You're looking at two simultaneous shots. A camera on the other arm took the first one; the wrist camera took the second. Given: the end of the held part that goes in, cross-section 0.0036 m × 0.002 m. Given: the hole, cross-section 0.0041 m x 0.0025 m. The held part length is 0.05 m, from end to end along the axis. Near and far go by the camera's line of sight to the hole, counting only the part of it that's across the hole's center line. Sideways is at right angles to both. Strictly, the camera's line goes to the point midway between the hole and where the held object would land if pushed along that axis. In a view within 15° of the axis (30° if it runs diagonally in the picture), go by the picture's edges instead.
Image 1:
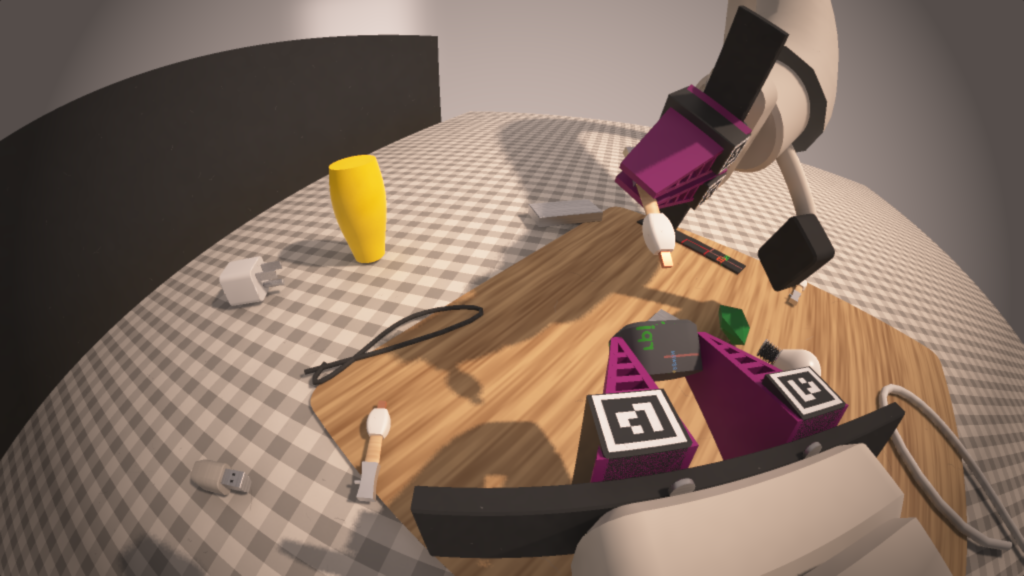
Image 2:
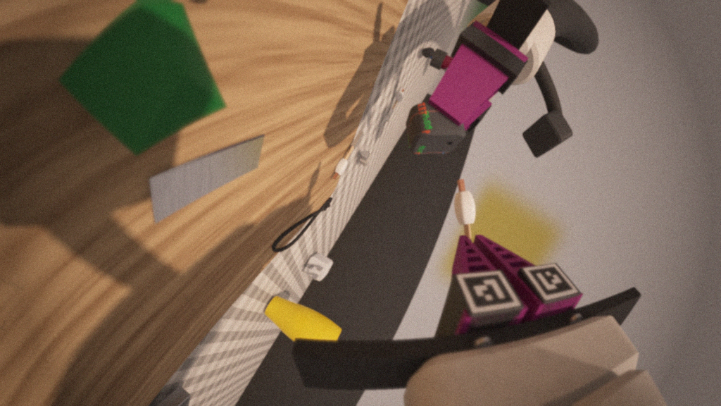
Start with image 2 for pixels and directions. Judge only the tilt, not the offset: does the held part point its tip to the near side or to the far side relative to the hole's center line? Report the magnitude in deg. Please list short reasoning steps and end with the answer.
If it were straight, the held part would be seen about 76° from end-on
It's seen about 81° from end-on
Its rear end leans 81 - 76 = 5° to the far side, so its tip points to the near side
Final answer: Near side, 5 degrees

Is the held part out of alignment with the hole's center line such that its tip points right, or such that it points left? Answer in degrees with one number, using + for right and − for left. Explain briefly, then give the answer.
Tip at (460, 179)
20 mm back along its center line: (466, 225)
If it were straight, that would be at (466, 225)
The difference has a component of 0.0 px left
At about 2.28 px/mm, that's 0.0 / 2.28 = 0.0 mm
Its rear end leans asin(0.0 / 20) = 0° that way
Final answer: 0

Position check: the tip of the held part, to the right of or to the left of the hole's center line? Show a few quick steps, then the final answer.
Tip at (460, 179), hole at (449, 143)
Gap along the axis ≈ 19.7 mm
Pushed straight in, it lands at (452, 138)
Its miss has a component of 4.4 px right
Scale that way ≈ 2.08 px/mm
Offset = 4.4 / 2.08 = 2.1 mm
Final answer: Right

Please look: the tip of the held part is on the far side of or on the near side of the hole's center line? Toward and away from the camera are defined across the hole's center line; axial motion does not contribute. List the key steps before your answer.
Image 2: tip at (460, 179), hole at (449, 143)
Image 1: tip at (667, 267), hole at (661, 324)
Let g be the gap along the axis, d the offset away from image 2's camera, and s the offset to the right in image 2
s ≈ 2.1 mm
In image 2 it looks 16.3 mm out along the axis: 0.93 g + 0.37 d = 16.3
In image 1 it looks 5.1 mm across the axis (right is positive): -0.66 d + 0.75 s = 5.1
Solving: g = 19.7 mm, d = -5.3 mm
Final answer: Near side

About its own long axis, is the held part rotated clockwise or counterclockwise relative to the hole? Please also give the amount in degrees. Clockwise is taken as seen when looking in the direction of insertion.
Can't tell exactly from this view: somewhere between 6 degrees clockwise and 25 degrees counterclockwise. A closer look or another angle would help.

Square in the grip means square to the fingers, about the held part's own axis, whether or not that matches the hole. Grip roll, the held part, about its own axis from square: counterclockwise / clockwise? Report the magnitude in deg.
Can't tell exactly from this view: somewhere between 12 degrees clockwise and 19 degrees counterclockwise. A closer look or another angle would help.
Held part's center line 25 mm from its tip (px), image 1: (649, 203)
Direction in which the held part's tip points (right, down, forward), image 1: [0.10, 0.94, -0.32]
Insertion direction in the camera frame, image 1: [0.02, 0.93, -0.36]
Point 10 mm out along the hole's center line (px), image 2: (452, 163)
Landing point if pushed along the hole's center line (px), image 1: (677, 324)
